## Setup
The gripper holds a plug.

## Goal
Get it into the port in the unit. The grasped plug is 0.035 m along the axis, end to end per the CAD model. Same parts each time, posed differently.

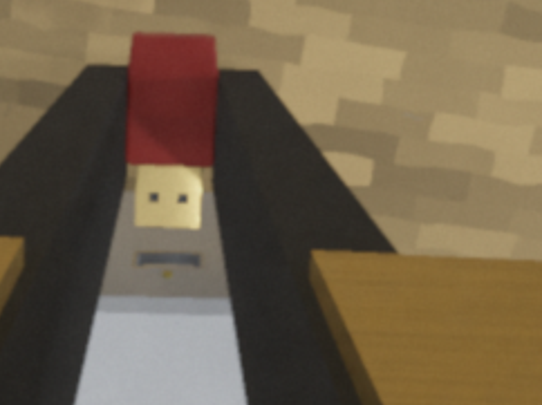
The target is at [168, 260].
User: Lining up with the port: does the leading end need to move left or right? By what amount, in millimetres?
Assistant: 0.1 mm right

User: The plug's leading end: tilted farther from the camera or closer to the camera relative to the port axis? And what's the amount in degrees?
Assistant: 5° closer

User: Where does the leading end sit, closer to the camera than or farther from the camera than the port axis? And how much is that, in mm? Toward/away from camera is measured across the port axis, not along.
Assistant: 3.0 mm closer

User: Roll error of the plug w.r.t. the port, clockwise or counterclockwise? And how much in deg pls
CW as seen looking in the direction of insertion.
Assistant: 2° counterclockwise

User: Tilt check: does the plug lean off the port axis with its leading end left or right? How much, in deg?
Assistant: 2° left
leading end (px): [167, 223]
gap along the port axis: 9.4 mm

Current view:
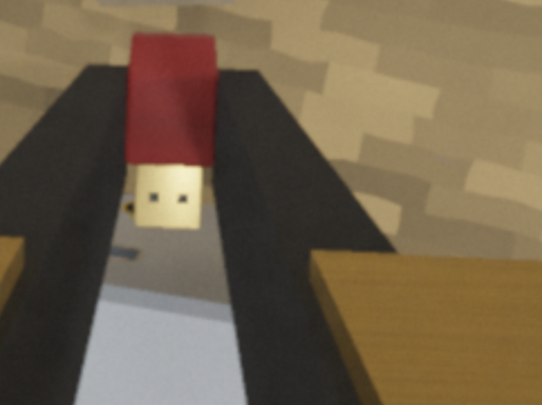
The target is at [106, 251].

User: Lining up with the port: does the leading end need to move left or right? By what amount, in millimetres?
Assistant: 11.4 mm left

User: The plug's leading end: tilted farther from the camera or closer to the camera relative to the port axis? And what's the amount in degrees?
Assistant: 0°

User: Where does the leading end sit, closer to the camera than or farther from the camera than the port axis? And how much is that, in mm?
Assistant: 1.8 mm closer

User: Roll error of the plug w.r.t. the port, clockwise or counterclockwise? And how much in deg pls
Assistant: 13° counterclockwise

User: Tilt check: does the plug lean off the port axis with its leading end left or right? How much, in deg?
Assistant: 0°
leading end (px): [167, 223]
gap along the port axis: 6.5 mm

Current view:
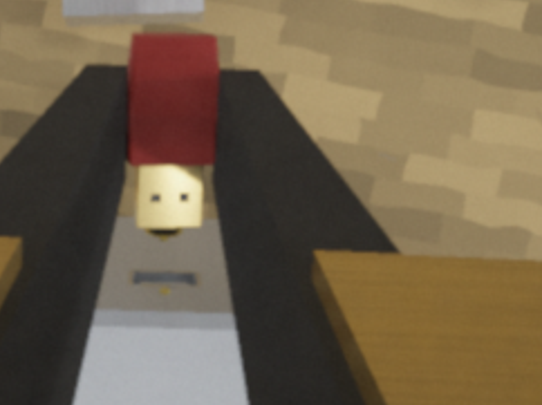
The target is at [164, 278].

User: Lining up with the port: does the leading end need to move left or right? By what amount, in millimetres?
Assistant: 0.2 mm left

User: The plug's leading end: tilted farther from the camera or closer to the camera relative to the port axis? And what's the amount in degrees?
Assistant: 1° closer

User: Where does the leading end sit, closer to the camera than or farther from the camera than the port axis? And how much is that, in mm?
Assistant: 4.2 mm closer

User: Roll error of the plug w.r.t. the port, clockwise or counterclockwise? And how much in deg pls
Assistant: 8° counterclockwise

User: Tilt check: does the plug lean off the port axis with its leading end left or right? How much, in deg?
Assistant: 0°
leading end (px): [167, 223]
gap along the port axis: 12.9 mm

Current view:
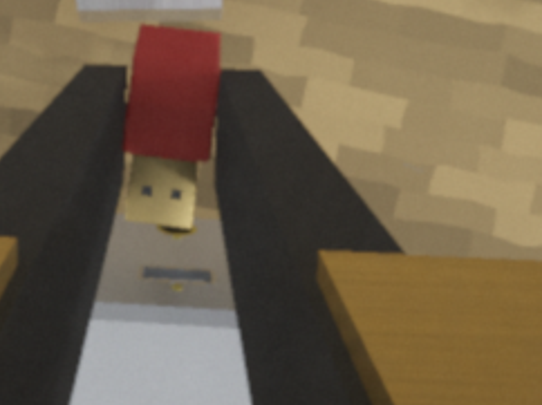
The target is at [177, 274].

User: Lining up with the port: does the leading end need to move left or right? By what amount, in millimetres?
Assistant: 3.9 mm right

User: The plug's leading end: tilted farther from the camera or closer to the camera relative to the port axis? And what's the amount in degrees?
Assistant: 9° closer

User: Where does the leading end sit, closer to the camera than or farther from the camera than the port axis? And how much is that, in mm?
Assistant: 0.7 mm farther

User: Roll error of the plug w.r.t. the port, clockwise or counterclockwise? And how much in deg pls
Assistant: 0°

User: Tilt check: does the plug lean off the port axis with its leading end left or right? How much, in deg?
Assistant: 4° left
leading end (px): [158, 222]
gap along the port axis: 9.1 mm

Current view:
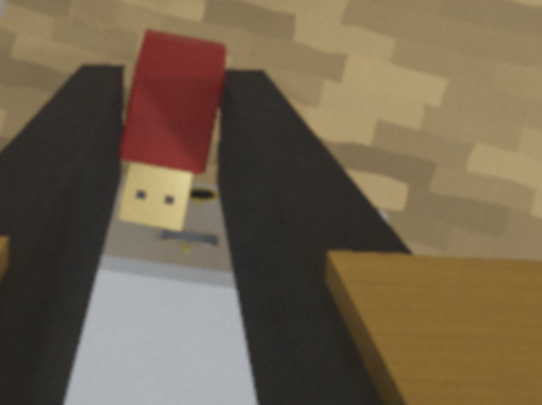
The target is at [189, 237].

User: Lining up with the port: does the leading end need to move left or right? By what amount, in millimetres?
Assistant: 7.8 mm right

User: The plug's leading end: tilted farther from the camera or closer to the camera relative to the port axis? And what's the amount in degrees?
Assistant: 1° farther

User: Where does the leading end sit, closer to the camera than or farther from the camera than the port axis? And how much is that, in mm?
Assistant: 10.9 mm closer

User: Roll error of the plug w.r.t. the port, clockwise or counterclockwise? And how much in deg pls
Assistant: 8° counterclockwise

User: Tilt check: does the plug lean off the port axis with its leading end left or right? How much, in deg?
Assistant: 7° left
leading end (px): [150, 220]
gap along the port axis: 8.1 mm

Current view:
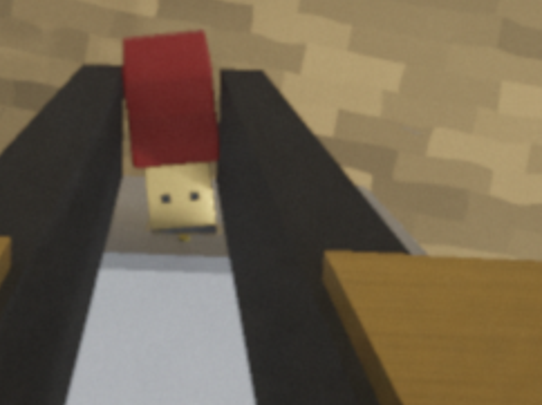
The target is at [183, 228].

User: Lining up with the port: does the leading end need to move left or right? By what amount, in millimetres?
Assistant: 0.1 mm right

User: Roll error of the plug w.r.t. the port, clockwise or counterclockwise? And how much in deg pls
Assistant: 0°

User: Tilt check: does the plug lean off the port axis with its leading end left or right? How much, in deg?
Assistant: 8° right
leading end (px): [183, 223]
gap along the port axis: 0.9 mm

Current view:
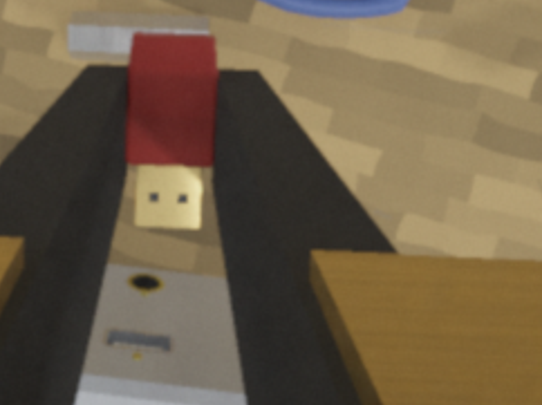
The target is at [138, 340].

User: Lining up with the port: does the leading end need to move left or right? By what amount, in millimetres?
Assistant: 2.9 mm left

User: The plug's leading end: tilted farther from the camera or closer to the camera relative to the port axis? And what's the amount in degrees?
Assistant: 0°

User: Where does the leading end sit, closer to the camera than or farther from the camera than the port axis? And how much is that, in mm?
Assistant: 3.0 mm closer

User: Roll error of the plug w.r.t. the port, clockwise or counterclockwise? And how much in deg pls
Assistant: 1° counterclockwise

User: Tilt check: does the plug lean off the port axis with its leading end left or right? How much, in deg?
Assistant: 4° right
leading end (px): [167, 223]
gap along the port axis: 25.7 mm

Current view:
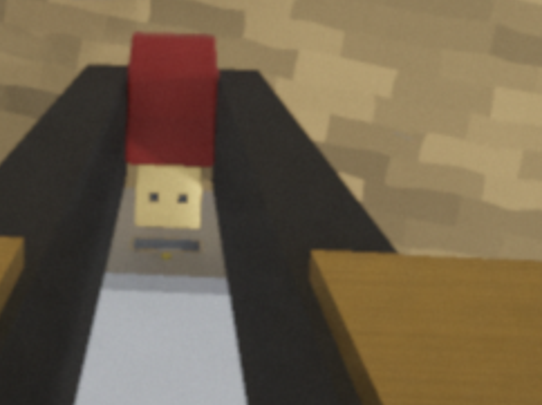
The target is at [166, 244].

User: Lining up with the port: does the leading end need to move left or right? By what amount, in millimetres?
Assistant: 0.0 mm

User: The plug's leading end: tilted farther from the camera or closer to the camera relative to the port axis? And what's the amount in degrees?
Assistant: 0°

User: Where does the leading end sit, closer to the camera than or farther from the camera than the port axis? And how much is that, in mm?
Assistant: 0.0 mm

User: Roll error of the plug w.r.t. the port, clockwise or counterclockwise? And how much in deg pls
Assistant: 0°

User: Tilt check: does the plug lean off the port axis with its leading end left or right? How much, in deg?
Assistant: 0°
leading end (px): [167, 223]
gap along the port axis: 4.2 mm
